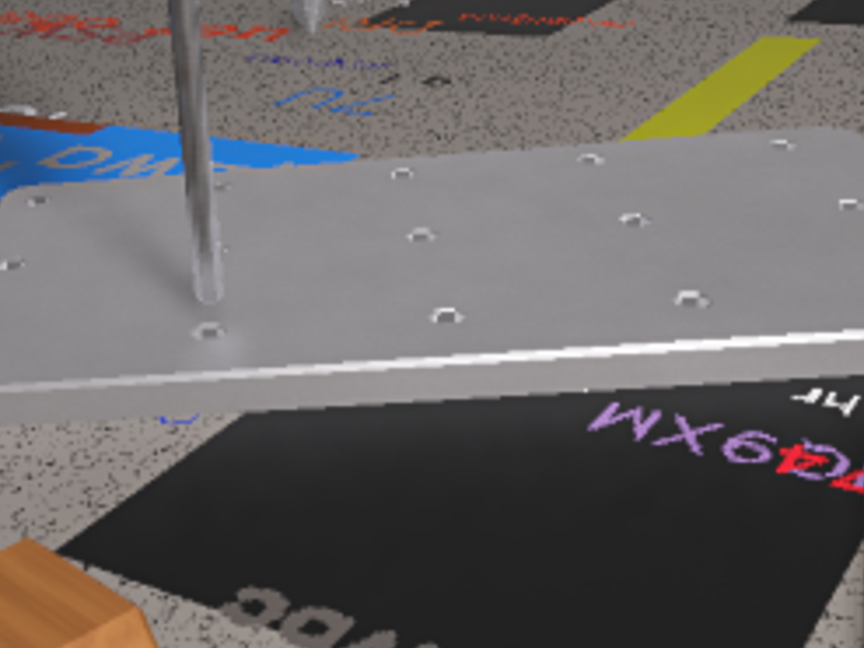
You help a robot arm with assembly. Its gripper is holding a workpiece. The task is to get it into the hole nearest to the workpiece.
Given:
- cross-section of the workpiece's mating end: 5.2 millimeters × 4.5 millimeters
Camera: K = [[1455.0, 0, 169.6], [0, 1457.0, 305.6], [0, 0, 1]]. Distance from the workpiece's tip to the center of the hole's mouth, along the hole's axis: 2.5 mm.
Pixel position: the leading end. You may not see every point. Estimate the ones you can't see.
[209, 298]
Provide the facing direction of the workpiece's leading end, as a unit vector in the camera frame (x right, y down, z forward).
[0.09, 0.92, 0.39]
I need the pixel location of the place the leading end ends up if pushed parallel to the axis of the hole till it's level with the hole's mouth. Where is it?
[211, 311]
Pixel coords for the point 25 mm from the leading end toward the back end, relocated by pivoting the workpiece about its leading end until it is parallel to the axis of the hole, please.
[197, 165]
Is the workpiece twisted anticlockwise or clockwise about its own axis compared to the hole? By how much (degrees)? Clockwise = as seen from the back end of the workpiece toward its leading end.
Unclear from this view: somewhere between 9° clockwise and 48° anticlockwise. I'd look again from closer, or from another side.
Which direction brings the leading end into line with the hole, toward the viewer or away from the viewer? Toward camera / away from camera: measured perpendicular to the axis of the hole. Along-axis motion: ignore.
Toward
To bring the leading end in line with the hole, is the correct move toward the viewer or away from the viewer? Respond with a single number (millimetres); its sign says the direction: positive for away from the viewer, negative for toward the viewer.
-8.9
